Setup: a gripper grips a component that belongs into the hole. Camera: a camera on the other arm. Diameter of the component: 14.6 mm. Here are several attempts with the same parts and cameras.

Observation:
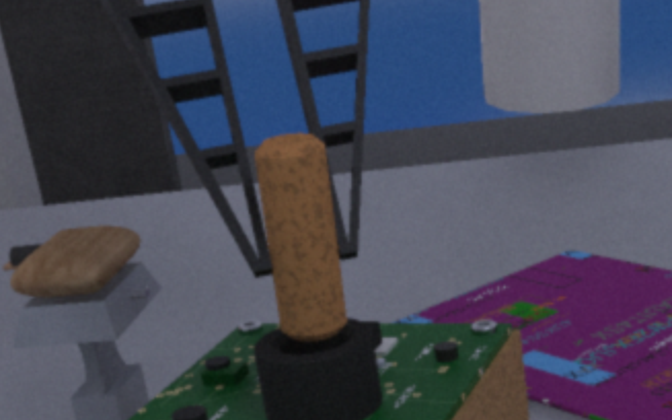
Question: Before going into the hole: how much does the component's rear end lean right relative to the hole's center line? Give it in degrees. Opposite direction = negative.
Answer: 2

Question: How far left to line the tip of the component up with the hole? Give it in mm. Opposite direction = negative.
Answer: 0.7
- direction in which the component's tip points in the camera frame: [0.10, 0.91, 0.41]

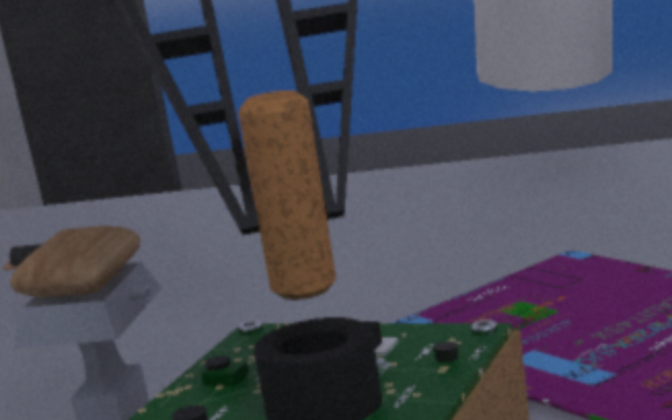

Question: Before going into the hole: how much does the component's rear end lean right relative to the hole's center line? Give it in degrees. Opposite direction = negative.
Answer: 0

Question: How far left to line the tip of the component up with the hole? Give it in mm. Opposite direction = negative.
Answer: 0.0
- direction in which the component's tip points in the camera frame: [0.13, 0.91, 0.39]

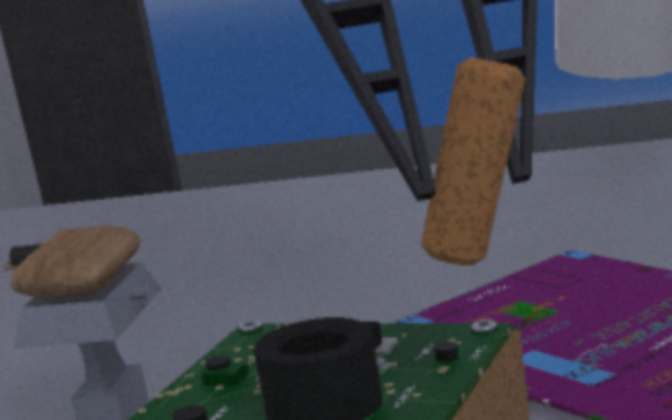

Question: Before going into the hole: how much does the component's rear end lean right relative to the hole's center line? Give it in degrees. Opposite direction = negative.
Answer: 19

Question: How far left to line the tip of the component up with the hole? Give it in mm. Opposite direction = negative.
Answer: 32.7
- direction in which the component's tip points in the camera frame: [-0.19, 0.93, 0.31]

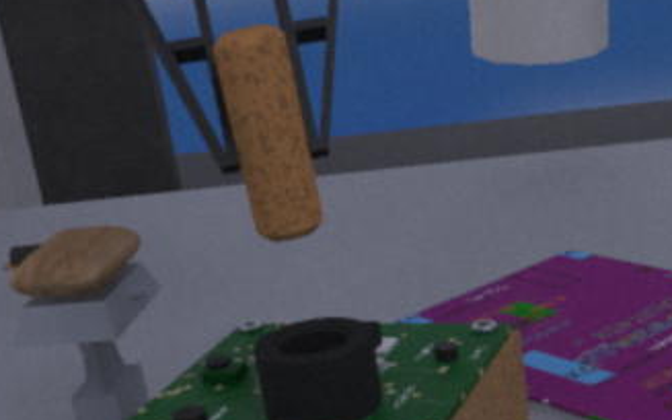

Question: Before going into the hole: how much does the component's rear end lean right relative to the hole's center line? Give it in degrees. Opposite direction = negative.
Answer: -3

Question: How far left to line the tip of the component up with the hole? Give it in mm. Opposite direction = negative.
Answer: -0.6
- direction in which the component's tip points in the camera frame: [0.18, 0.90, 0.39]

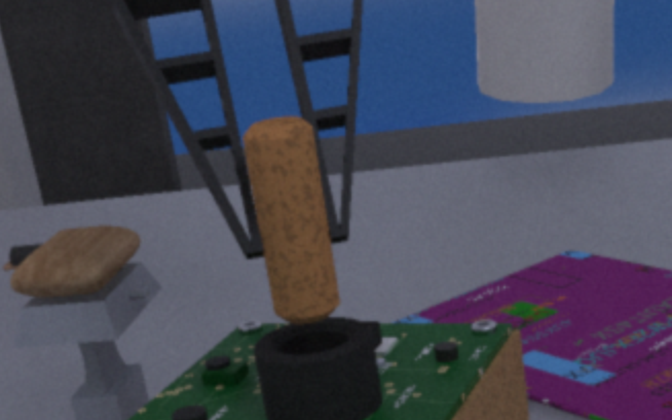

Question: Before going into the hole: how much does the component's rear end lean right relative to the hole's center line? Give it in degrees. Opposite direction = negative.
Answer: 0

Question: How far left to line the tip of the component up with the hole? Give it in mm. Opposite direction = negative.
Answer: 0.0
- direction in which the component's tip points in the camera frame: [0.13, 0.91, 0.39]

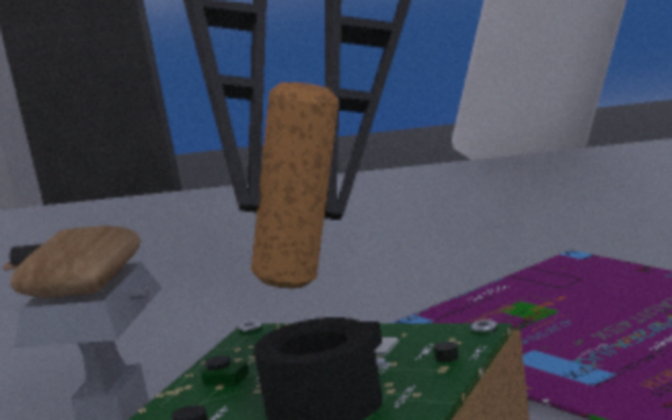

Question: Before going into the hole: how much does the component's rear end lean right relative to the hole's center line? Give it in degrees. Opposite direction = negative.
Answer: 16

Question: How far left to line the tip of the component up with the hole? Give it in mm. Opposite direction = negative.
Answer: -4.3
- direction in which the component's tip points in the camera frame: [-0.14, 0.93, 0.34]

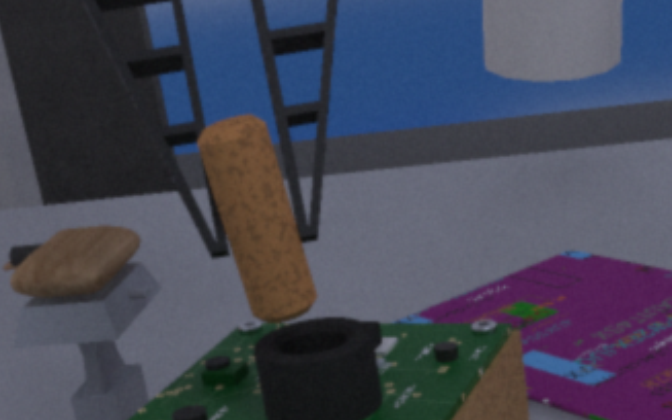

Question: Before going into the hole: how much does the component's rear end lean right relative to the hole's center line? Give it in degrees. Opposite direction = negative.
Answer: -7

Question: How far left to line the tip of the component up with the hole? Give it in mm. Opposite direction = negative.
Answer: -4.5
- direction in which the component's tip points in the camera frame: [0.25, 0.88, 0.40]

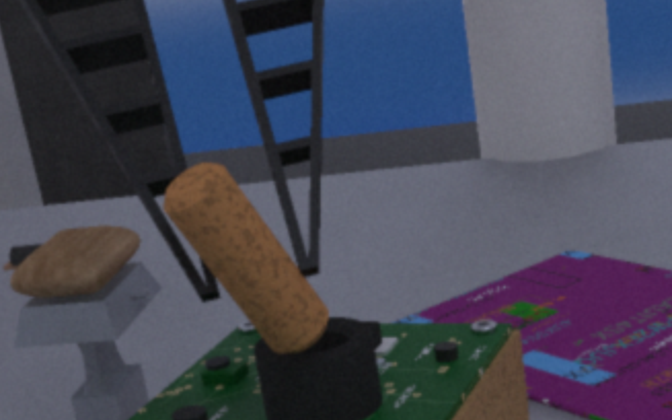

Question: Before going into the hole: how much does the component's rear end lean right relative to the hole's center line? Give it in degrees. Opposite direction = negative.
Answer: -24

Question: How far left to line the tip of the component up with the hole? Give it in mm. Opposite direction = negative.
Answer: -1.6
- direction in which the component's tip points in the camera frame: [0.50, 0.69, 0.53]
